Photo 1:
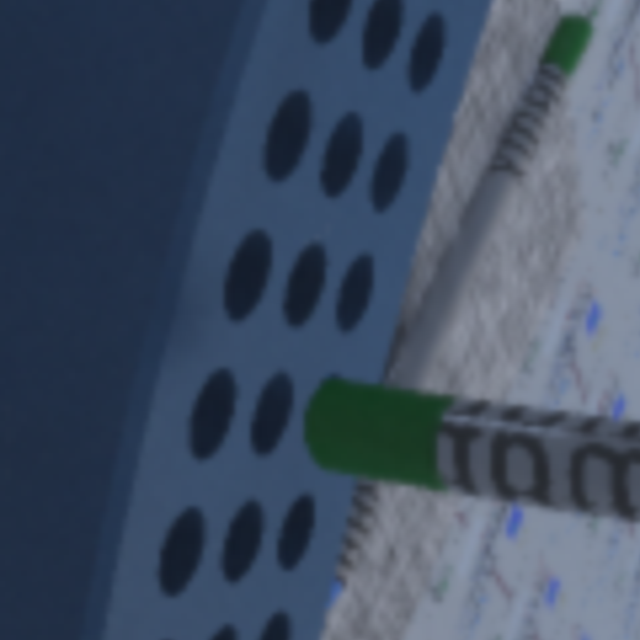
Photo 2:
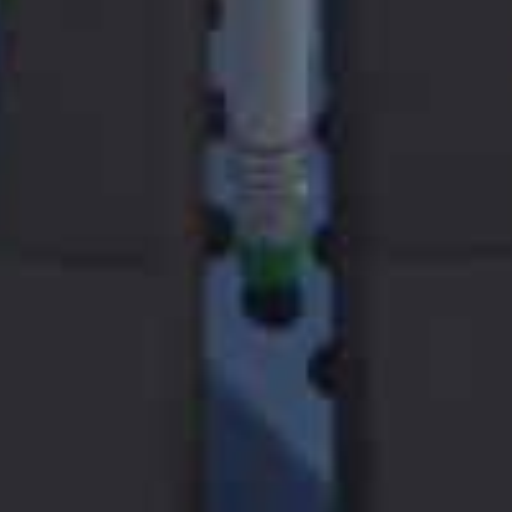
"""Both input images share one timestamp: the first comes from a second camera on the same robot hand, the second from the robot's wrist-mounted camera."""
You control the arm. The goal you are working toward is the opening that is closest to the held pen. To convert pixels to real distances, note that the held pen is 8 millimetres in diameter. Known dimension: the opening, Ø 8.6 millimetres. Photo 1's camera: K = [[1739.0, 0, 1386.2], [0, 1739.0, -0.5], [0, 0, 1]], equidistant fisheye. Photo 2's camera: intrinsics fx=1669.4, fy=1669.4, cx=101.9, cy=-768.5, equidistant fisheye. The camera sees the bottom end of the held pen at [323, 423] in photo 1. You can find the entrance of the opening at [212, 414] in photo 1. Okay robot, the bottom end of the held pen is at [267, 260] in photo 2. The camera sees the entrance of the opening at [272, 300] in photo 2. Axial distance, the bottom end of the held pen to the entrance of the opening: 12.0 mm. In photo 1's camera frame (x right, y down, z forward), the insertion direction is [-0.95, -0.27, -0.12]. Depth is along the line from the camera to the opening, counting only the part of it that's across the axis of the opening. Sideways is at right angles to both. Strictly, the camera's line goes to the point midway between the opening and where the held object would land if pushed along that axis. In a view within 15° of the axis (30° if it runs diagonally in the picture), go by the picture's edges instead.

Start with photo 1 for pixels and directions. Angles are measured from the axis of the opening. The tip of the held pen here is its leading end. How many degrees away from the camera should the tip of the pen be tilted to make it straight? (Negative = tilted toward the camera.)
-14°

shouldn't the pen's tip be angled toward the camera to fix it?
yes

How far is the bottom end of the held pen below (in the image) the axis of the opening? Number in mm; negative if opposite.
-3.0

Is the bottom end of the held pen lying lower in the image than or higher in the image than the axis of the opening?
Higher

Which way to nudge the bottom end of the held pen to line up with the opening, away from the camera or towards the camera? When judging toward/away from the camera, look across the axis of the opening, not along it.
Away

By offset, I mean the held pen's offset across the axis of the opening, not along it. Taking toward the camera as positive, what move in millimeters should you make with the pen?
-3.0 mm
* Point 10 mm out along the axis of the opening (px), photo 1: [306, 452]
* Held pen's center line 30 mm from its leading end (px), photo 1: [623, 469]
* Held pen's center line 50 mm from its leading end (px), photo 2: [266, 76]
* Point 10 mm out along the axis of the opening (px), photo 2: [295, 274]
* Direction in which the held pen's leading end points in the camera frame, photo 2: [0.08, 0.84, 0.54]
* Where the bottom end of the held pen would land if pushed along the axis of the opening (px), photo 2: [241, 292]
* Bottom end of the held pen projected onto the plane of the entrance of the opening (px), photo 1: [209, 377]

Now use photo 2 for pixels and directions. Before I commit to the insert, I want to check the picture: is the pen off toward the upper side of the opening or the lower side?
It's off toward the upper side in the picture.
